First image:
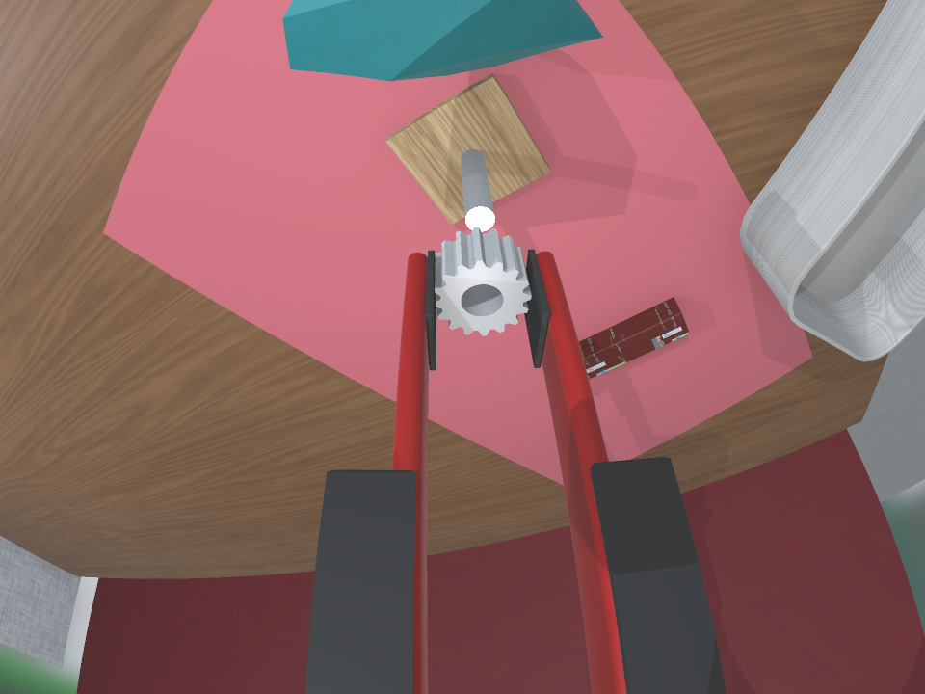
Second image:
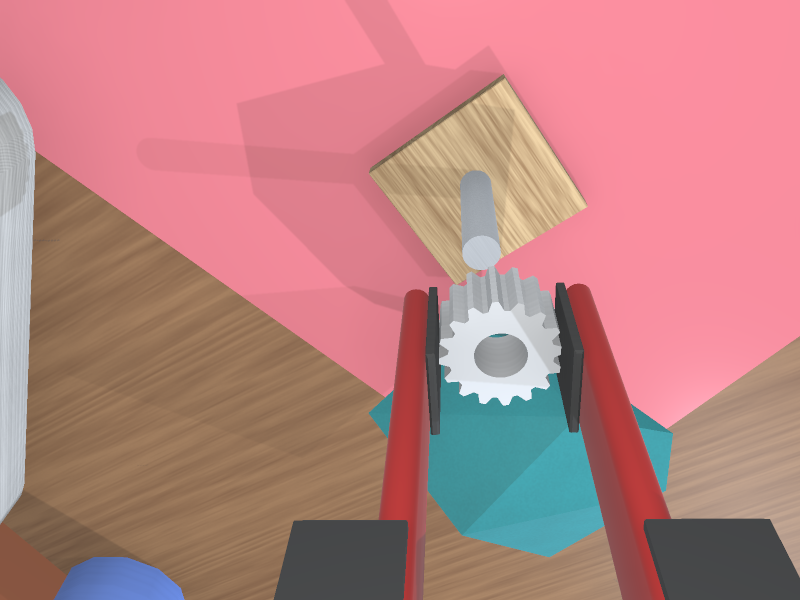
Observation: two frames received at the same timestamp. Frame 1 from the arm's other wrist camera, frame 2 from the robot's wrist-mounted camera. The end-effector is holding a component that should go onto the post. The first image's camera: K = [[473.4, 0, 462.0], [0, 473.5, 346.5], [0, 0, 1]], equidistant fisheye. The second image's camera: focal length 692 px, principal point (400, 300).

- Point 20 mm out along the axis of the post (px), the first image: (484, 253)
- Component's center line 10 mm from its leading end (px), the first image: (480, 287)
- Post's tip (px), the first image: (480, 219)
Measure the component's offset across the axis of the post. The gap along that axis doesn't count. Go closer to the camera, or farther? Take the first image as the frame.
Farther.
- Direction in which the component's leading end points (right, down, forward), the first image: [-0.03, -0.73, 0.69]
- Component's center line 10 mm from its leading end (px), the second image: (499, 341)
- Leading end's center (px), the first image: (478, 265)
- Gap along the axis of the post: 28.8 mm
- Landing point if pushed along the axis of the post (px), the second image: (490, 259)
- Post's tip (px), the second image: (481, 253)
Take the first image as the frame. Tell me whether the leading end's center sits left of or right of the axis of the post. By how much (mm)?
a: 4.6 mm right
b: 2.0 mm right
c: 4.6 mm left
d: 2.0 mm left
d
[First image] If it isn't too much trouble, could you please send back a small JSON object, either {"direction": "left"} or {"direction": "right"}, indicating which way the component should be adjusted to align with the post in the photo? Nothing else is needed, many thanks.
{"direction": "right"}
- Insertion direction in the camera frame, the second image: [0.06, -0.50, 0.86]
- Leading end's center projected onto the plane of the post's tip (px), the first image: (473, 214)
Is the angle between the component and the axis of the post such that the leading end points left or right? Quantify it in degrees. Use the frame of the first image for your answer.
0 deg
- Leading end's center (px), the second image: (496, 316)
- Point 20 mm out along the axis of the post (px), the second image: (484, 290)
